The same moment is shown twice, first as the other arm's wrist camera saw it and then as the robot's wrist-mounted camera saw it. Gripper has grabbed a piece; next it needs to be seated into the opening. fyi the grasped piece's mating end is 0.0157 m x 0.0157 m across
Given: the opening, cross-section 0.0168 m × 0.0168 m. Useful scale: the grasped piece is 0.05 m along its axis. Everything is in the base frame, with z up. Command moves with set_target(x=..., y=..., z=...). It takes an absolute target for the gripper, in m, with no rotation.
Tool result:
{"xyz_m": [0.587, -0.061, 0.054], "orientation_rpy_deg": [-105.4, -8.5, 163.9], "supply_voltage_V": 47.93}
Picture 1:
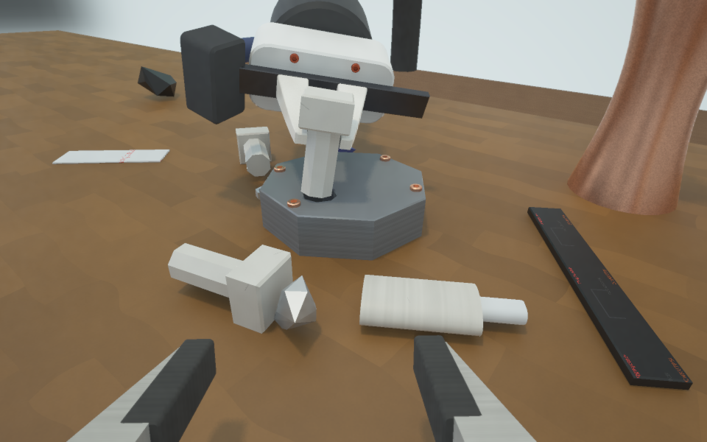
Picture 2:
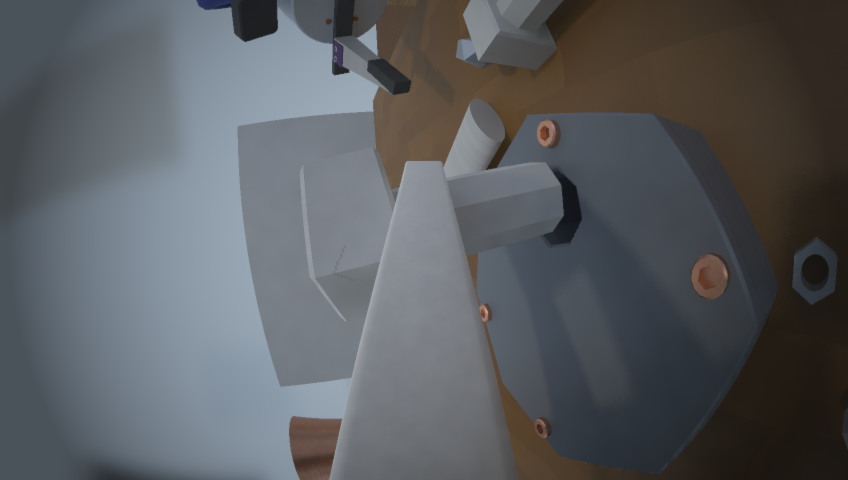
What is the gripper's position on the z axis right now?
0.054
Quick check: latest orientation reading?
[-105.4, -8.5, 163.9]
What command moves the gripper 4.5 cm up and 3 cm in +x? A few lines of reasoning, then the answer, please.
Now at [0.587, -0.061, 0.054]
Move by [0.030, 0.000, 0.045]
x: 0.587 + 0.030 = 0.617
y: -0.061 + 0.000 = -0.061
z: 0.054 + 0.045 = 0.099
Final answer: set_target(x=0.617, y=-0.061, z=0.099)
